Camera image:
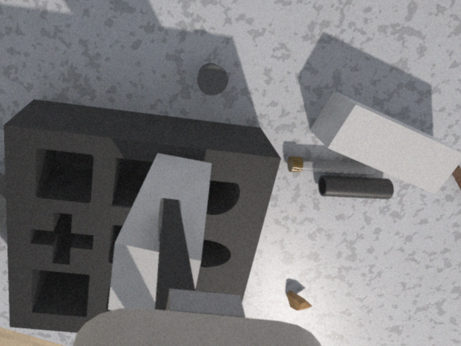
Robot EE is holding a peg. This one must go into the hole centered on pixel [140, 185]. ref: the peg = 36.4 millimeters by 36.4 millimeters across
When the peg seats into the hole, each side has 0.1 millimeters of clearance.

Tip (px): (180, 182)
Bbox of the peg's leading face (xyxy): [151, 153, 211, 210]
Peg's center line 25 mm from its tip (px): (175, 200)
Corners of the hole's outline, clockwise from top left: (116, 158), (170, 164), (163, 210), (111, 205)
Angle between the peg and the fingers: 9°
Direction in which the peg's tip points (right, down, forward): [0.14, -0.33, 0.93]
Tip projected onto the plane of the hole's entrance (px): (180, 180)
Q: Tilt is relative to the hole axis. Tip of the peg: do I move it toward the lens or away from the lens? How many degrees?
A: Toward the lens, 2°
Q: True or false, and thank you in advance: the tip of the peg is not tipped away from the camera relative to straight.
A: False
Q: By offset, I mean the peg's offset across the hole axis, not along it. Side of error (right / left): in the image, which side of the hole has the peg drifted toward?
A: Right
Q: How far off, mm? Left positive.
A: -27 mm
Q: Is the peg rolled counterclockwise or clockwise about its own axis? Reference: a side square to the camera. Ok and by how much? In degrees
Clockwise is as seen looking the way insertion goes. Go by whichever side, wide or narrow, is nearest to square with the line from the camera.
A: 5° counterclockwise
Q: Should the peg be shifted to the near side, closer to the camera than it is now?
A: No
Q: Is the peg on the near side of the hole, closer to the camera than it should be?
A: Yes
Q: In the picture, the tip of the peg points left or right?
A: right
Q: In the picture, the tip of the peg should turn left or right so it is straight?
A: left
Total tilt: 9°
